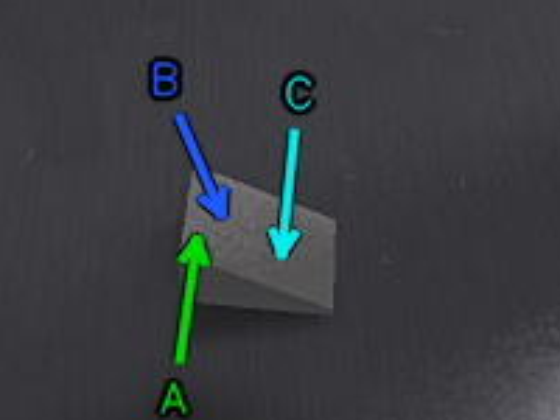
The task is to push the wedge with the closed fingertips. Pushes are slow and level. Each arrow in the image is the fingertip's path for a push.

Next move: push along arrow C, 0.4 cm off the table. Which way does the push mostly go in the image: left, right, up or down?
down

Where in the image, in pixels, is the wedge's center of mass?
(242, 245)

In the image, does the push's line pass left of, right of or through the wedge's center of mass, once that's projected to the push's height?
Right of it

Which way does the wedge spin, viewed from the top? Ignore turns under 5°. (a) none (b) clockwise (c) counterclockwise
b
